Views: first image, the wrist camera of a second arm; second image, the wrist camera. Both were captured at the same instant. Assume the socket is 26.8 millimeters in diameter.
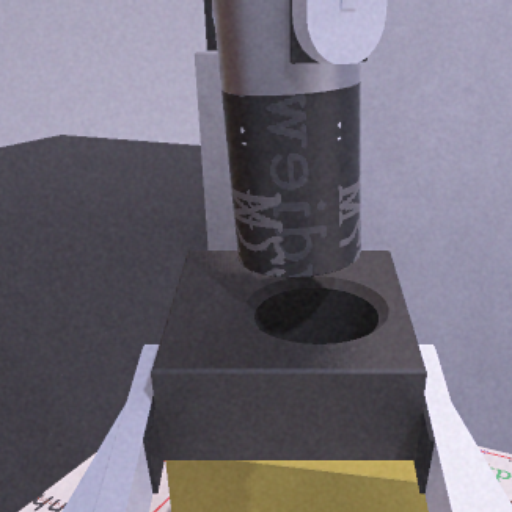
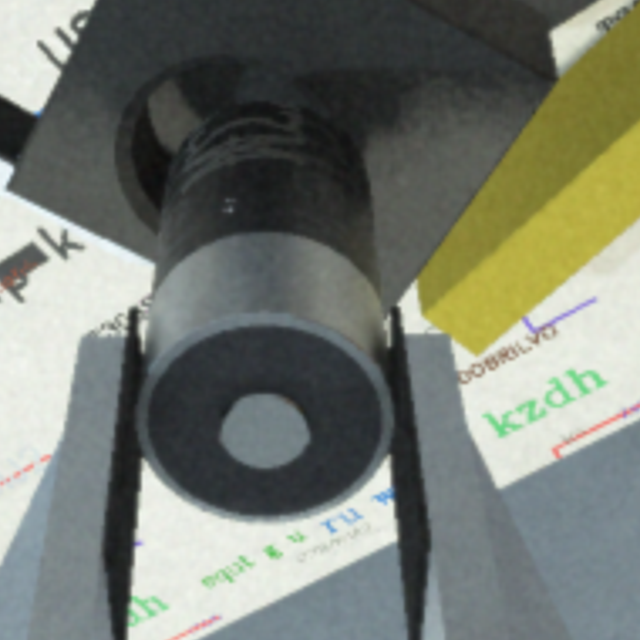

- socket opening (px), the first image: [316, 307]
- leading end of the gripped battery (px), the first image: [299, 255]
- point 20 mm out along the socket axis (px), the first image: [319, 218]
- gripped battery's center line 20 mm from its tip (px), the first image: [294, 159]
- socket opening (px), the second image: [228, 163]
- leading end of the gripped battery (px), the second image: [268, 194]
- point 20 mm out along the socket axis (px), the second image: [211, 239]
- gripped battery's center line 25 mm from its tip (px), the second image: [266, 296]
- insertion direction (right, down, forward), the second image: [0.08, -0.59, 0.80]
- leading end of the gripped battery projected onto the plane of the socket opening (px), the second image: [274, 159]
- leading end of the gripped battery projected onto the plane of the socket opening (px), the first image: [299, 296]
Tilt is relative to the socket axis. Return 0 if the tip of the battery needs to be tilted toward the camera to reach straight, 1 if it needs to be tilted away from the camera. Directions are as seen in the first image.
1
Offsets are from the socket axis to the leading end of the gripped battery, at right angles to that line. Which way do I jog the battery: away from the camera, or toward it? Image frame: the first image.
toward
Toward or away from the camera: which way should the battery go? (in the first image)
Toward the camera
